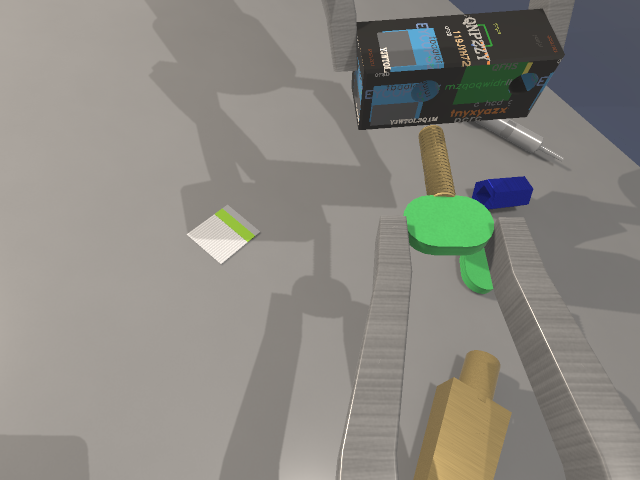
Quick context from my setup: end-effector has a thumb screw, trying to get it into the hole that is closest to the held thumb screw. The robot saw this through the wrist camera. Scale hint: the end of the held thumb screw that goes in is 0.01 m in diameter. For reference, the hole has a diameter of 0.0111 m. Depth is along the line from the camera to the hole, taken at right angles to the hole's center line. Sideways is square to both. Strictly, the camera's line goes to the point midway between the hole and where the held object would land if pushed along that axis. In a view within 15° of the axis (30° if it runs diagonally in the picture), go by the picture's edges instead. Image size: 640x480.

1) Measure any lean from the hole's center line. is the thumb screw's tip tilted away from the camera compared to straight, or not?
yes
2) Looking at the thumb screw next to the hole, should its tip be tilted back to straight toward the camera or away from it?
Its tip should be tilted back toward the camera.
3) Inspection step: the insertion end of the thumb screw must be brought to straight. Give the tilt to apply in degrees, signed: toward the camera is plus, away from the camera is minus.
9°
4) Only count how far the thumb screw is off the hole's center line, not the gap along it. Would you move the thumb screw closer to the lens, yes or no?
Yes
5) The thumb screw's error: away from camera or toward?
Away from the camera.
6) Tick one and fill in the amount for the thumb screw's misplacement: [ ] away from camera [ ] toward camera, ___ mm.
Away from camera, 10.1 mm
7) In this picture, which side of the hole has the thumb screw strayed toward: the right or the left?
It has strayed toward the left.
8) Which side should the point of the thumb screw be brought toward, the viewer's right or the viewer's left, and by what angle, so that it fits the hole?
The viewer's left, 3°
